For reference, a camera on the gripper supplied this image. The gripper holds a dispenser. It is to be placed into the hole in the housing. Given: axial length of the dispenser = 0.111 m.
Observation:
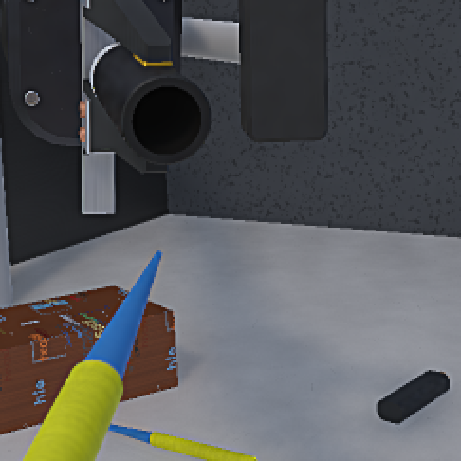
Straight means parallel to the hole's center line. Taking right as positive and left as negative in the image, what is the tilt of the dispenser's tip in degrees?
20°
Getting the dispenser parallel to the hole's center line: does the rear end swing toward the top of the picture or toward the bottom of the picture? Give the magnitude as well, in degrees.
1° up
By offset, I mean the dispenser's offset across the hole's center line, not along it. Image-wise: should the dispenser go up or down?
Up
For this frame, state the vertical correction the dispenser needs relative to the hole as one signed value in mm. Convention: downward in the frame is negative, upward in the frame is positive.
+23.1 mm
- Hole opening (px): (166, 120)
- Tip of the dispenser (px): (158, 253)
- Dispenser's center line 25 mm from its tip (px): (133, 307)
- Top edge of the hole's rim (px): (167, 86)
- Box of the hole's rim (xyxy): [132, 86, 201, 154]
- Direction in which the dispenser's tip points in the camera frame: [0.23, -0.24, 0.94]
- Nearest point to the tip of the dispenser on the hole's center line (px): (178, 133)
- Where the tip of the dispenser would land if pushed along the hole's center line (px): (148, 234)
